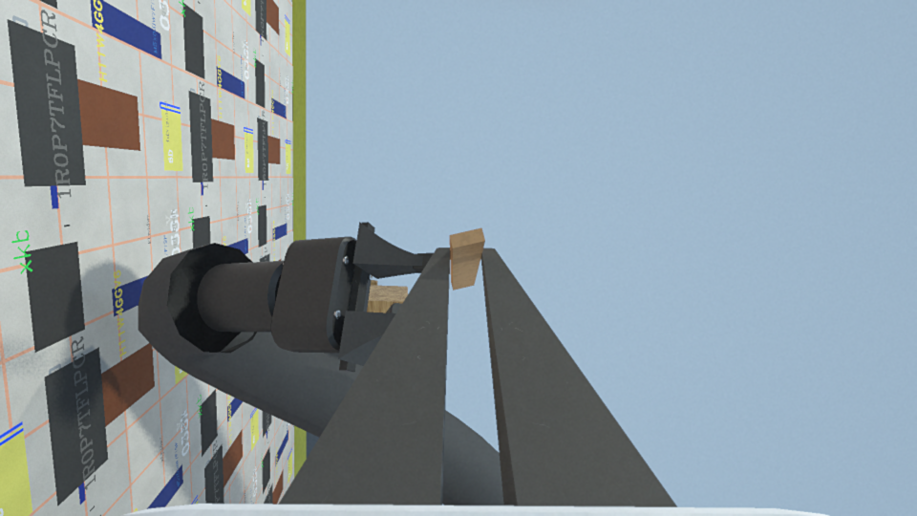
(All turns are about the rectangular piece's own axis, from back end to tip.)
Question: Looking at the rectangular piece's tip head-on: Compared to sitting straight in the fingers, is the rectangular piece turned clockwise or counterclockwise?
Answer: Clockwise
